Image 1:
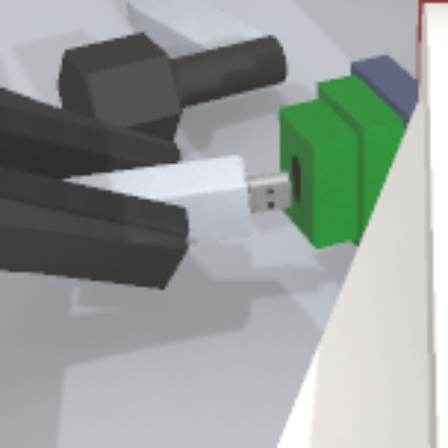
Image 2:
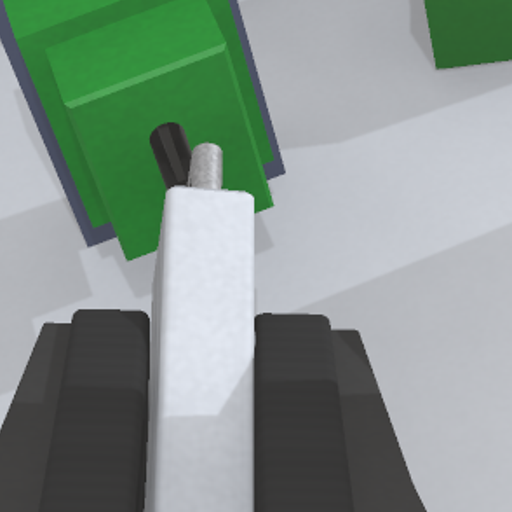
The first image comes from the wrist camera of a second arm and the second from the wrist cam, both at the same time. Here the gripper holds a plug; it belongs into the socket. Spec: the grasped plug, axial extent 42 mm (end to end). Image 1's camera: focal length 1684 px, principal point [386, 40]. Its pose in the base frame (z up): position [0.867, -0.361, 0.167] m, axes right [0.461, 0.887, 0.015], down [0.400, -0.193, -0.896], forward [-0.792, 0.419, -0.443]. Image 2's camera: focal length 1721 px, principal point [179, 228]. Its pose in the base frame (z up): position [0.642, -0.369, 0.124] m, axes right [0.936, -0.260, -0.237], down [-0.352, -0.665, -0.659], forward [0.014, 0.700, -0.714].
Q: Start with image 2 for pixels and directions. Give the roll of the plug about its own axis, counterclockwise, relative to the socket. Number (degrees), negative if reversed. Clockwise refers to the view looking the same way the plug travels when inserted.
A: -19
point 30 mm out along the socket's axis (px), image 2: [280, 419]
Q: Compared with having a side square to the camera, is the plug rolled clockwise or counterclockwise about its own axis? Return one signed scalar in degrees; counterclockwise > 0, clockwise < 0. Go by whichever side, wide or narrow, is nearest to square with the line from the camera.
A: -5
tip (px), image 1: [289, 189]
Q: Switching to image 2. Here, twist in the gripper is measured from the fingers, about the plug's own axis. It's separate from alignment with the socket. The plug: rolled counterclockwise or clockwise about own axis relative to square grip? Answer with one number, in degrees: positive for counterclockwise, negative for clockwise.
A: -5
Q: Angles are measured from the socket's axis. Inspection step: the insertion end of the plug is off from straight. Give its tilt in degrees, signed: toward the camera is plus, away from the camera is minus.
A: 4°
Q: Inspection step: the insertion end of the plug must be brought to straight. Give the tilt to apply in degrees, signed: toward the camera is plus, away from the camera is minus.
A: -4°
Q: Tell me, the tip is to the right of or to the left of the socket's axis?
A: right
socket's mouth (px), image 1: [296, 178]
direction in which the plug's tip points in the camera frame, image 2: [0.03, -0.79, 0.61]
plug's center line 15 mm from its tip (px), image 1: [199, 202]
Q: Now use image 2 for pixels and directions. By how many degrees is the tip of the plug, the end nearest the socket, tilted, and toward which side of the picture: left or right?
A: 18° to the right
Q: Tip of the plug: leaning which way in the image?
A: Right
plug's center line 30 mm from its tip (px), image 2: [196, 481]
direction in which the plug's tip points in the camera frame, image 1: [0.98, -0.13, 0.11]
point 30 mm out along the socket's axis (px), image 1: [125, 221]
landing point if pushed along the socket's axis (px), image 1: [301, 186]
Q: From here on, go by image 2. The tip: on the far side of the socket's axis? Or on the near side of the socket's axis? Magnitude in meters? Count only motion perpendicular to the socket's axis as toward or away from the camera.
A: far side, 0.001 m
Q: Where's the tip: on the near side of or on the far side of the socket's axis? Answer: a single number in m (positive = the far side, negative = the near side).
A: 0.001
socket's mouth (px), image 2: [175, 160]
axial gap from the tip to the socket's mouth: 0.002 m
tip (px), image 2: [203, 172]
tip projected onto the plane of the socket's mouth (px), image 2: [197, 156]
